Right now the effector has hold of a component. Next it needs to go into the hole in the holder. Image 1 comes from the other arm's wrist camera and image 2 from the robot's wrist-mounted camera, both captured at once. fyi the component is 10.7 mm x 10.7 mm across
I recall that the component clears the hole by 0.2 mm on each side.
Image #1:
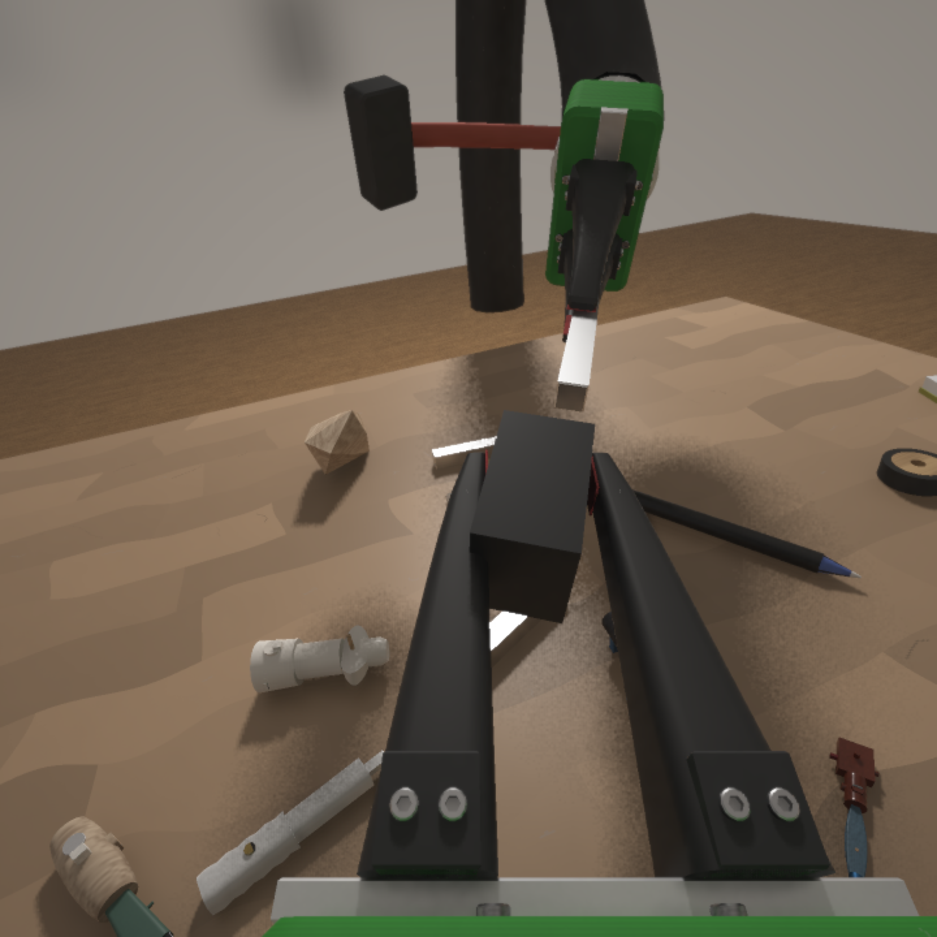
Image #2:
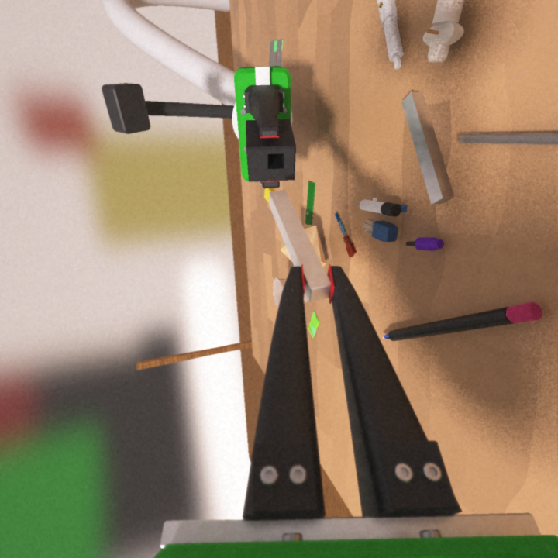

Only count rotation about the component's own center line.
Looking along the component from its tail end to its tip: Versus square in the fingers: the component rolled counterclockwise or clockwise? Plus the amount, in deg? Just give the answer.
0°
